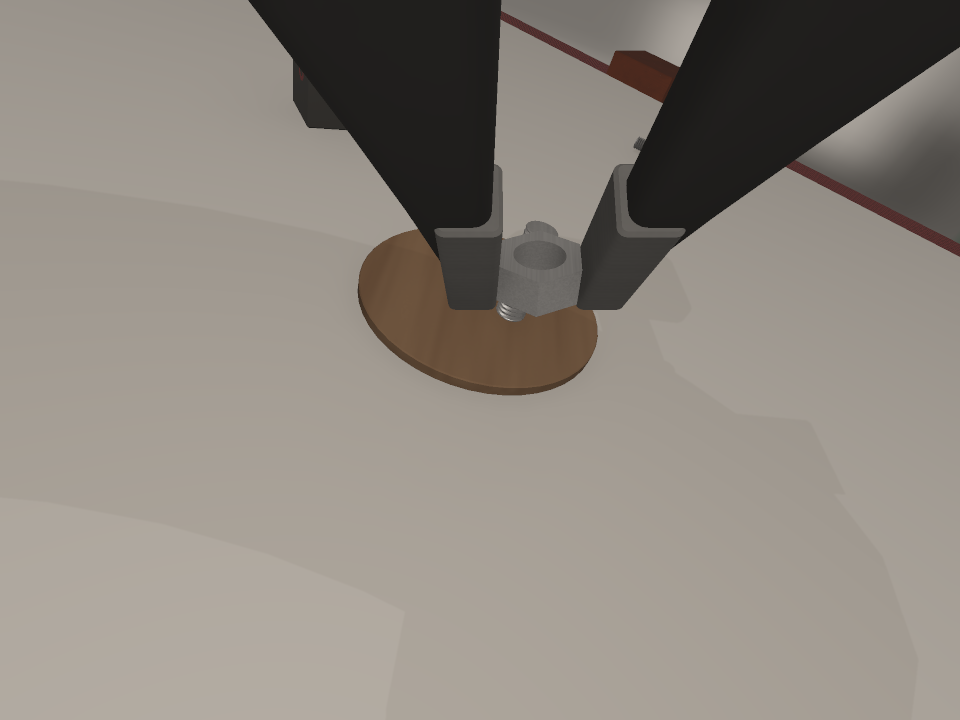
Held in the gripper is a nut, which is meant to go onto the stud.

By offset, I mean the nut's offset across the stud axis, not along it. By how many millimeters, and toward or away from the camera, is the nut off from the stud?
36 mm toward the camera.
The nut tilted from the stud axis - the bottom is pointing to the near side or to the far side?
Far side
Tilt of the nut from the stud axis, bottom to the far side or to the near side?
Far side
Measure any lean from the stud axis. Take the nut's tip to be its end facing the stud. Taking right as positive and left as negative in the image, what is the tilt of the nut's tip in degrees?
14°
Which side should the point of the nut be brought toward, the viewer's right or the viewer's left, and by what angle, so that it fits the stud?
The viewer's left, 14°
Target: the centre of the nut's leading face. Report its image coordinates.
(536, 290)
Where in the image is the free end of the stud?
(542, 229)
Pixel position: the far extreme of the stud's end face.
(545, 222)
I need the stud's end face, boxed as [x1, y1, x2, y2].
[526, 220, 558, 239]
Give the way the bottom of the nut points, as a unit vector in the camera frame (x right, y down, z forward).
[0.00, 0.71, 0.70]
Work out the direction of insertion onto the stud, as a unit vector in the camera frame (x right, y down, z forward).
[-0.26, 0.69, 0.68]
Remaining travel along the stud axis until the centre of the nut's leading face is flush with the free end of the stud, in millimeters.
8 mm
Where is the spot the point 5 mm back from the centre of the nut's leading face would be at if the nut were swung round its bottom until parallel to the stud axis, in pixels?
(546, 265)
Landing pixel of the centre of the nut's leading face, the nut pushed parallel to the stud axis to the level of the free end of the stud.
(522, 323)
